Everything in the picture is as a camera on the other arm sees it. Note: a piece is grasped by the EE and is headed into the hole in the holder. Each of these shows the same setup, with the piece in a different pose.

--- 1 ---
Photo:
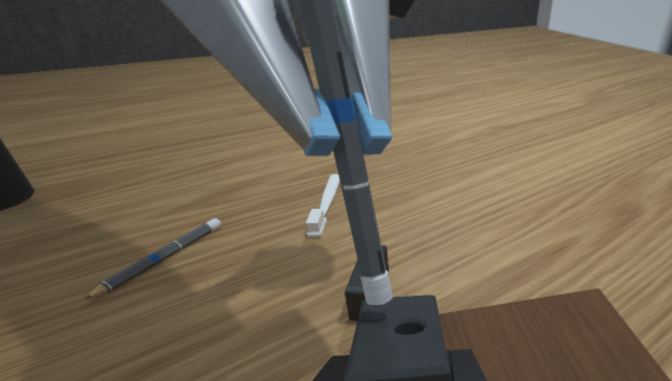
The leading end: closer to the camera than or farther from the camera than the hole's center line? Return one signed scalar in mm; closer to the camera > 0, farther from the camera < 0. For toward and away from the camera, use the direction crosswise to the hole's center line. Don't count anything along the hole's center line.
-7.0

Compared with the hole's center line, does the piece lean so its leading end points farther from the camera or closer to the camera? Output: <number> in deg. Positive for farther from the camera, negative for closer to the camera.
4

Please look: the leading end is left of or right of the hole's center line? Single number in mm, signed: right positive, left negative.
-8.2
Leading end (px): (380, 301)

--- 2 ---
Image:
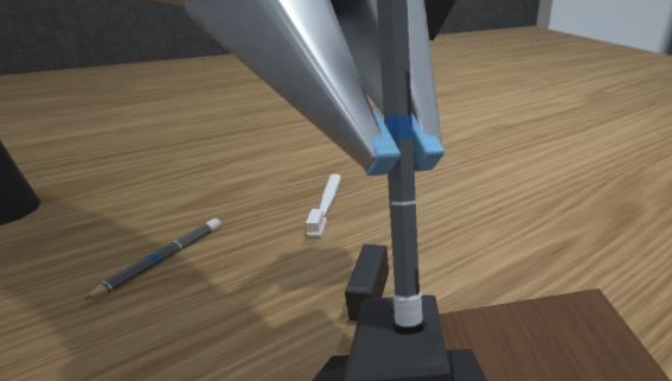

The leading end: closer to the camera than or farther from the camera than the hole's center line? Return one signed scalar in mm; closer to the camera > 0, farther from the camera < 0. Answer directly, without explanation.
0.0

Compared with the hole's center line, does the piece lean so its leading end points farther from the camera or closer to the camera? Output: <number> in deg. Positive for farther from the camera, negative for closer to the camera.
0

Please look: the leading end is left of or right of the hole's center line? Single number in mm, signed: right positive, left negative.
0.0
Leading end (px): (408, 323)

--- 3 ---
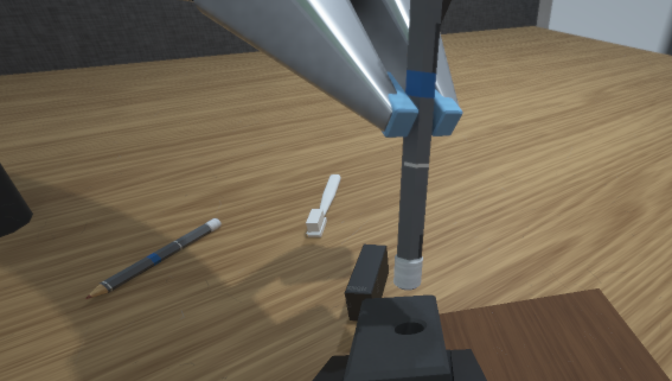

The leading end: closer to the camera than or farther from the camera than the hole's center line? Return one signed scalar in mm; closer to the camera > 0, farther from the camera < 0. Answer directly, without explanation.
-3.4

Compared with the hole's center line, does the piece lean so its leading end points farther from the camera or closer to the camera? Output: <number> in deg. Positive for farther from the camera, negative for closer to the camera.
8
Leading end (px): (407, 285)

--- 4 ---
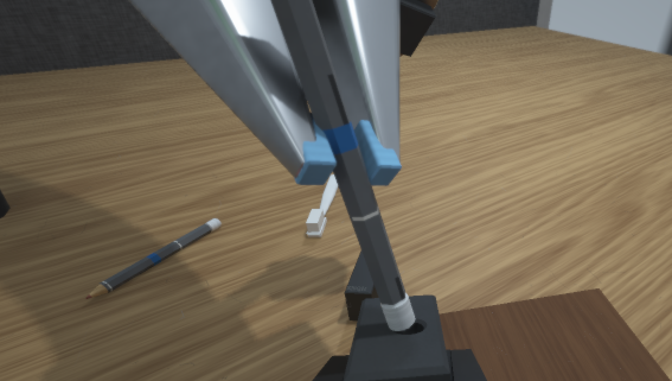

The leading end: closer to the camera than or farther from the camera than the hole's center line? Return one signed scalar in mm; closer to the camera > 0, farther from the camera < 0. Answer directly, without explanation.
0.6

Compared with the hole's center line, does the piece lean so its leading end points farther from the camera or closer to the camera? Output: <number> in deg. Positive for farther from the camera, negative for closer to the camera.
10

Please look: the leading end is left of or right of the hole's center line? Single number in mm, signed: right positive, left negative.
-1.8
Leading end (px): (402, 324)

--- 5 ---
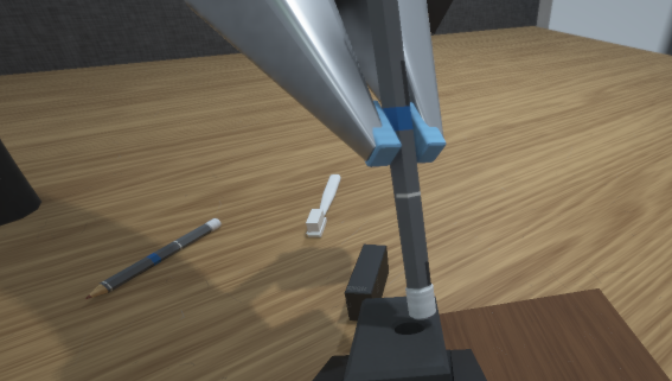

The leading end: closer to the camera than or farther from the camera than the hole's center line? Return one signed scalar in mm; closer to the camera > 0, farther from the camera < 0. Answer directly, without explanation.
-0.2

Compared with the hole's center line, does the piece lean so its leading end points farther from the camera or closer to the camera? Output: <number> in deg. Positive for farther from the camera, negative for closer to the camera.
1

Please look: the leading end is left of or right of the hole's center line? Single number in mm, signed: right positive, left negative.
4.2
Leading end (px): (422, 315)

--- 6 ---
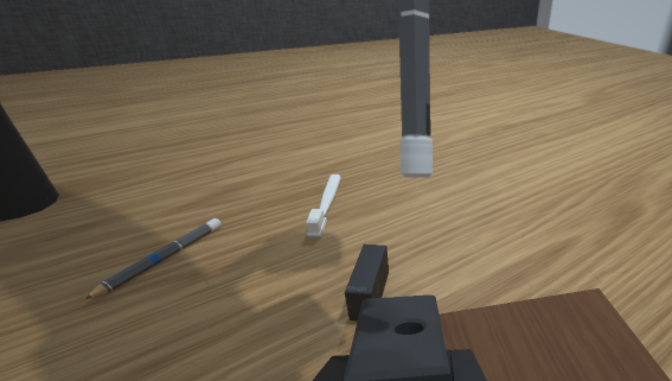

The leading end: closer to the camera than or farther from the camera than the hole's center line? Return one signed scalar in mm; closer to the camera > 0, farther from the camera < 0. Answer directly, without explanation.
5.5

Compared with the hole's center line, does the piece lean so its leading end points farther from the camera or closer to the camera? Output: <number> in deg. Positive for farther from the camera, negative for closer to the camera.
-5

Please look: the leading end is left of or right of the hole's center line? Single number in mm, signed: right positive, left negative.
4.0
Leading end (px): (416, 177)
